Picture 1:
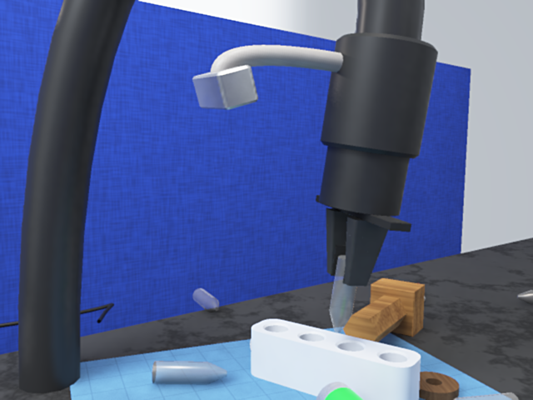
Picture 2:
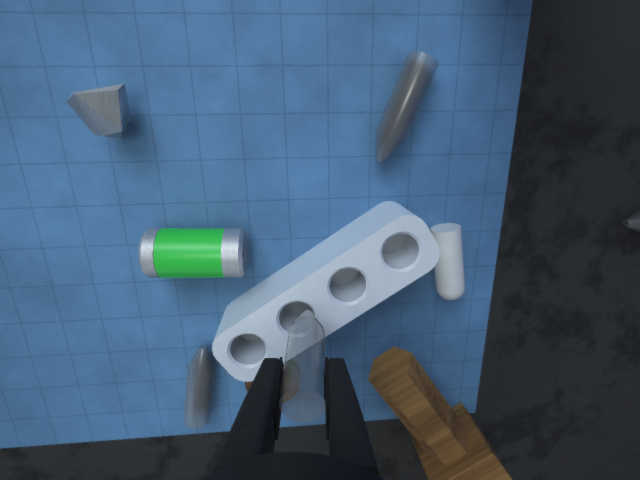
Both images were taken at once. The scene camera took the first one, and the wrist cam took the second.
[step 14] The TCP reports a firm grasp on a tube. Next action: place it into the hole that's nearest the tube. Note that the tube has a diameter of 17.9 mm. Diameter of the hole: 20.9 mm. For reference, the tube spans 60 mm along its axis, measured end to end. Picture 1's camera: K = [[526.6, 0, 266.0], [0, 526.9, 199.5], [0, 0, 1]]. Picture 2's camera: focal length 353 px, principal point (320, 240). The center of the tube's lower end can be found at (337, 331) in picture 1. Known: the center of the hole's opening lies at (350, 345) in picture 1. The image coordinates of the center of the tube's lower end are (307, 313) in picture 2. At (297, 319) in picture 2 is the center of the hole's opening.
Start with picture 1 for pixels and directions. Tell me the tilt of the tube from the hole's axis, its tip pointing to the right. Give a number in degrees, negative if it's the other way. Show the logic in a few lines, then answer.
Tip at (337, 331)
30 mm back along its center line: (343, 295)
If it were straight, that would be at (338, 294)
The difference has a component of 5.1 px to the right
At about 1.29 px/mm, that's 5.1 / 1.29 = 4.0 mm
Its back end leans asin(4.0 / 30) = 8° that way, so its tip points to the left
Final answer: -8
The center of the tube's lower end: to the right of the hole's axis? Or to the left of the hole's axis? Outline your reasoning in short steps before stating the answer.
Tip at (337, 331), hole at (350, 345)
Gap along the axis ≈ 10.5 mm
Pushed straight in, it lands at (336, 344)
Its miss has a component of 13.7 px to the left
Scale that way ≈ 1.28 px/mm
Offset = 13.7 / 1.28 = 10.7 mm
Final answer: Left
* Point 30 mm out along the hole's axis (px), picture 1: (351, 308)
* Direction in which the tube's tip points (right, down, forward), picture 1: [-0.15, 0.98, 0.13]
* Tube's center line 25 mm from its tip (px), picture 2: (305, 344)
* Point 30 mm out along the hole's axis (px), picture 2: (298, 350)
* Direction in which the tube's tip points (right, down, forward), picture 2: [0.00, -0.40, 0.92]
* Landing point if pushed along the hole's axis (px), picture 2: (306, 304)
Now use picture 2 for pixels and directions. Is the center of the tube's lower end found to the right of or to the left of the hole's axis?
Right
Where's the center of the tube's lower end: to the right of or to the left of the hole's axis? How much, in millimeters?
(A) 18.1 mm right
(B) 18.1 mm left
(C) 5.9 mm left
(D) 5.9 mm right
D
